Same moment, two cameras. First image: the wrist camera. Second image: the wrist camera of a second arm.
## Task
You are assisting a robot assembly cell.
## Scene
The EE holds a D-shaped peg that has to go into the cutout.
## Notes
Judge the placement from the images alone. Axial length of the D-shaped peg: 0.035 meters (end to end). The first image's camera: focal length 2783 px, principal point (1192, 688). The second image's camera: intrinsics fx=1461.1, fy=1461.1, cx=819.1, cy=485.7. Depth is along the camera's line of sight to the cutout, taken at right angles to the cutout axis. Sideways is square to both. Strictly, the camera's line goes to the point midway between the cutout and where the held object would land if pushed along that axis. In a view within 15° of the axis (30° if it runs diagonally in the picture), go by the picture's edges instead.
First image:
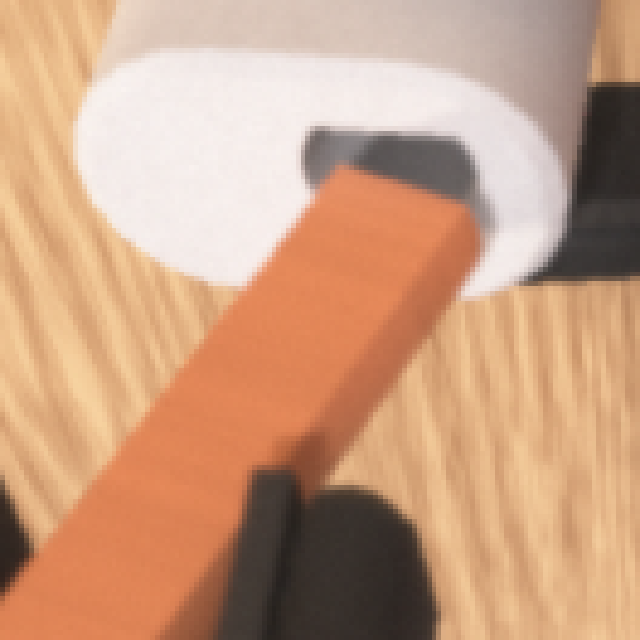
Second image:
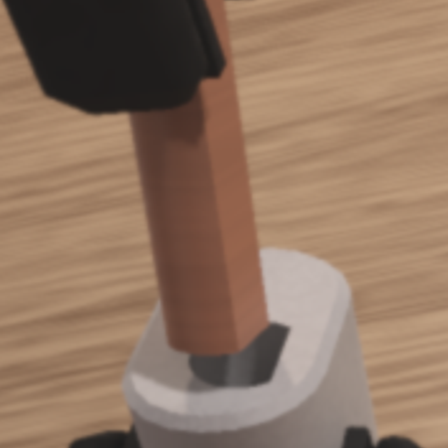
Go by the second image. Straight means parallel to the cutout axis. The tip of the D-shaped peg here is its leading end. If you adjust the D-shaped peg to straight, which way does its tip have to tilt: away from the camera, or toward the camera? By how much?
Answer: Away from the camera, 17 degrees
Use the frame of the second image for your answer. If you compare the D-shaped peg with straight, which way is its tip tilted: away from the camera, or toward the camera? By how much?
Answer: Toward the camera, 17 degrees
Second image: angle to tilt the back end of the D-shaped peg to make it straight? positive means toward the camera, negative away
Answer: +17°
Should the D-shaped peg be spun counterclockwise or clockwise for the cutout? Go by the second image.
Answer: Counterclockwise
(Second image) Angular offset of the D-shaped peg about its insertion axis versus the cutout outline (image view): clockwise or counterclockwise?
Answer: clockwise
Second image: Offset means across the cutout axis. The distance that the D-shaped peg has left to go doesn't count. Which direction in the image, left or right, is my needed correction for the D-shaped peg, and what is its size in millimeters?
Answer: Right, 1.3 mm
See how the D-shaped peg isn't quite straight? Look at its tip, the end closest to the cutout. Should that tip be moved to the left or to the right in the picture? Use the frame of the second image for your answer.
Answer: Right
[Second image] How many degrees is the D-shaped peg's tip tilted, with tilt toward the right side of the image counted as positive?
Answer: -6°
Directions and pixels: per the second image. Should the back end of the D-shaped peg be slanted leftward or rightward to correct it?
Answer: It should be slanted leftward.
